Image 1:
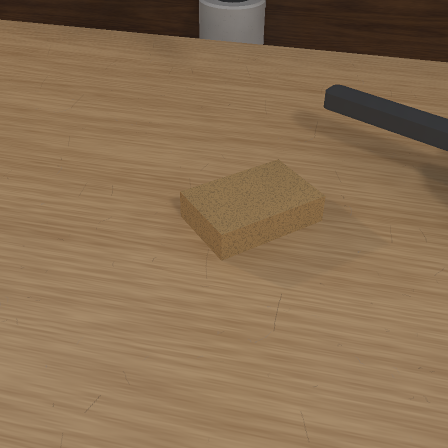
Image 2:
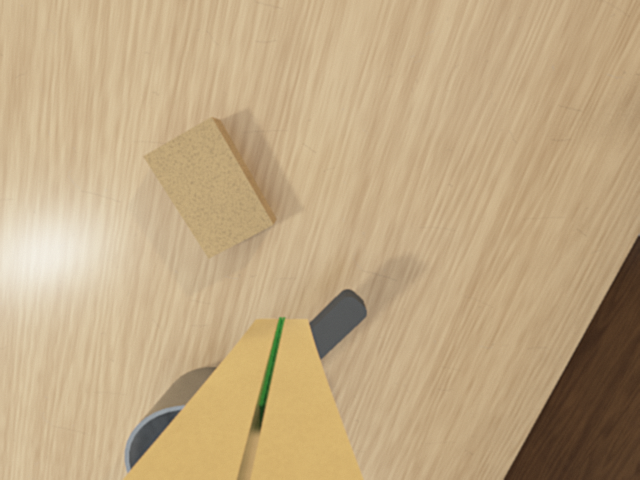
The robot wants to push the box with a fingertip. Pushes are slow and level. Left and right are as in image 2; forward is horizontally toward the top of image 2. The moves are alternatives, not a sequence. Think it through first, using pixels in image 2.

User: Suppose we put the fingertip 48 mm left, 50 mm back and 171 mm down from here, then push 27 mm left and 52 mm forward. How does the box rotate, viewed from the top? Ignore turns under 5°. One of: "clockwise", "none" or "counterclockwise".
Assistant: Center of mass: [214, 189]
Path: [247, 277] to [208, 215]
Looking along the push, its line passes 15 mm left of the center of mass.
Pushing on the left turns it clockwise.
Answer: clockwise

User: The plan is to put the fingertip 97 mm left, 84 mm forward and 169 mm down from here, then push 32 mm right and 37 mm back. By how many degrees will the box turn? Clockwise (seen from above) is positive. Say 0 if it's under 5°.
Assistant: Center of mass: [214, 189]
Path: [167, 102] to [216, 155]
Looking along the push, its line passes 19 mm left of the center of mass.
Pushing on the left turns it clockwise.
Answer: 19
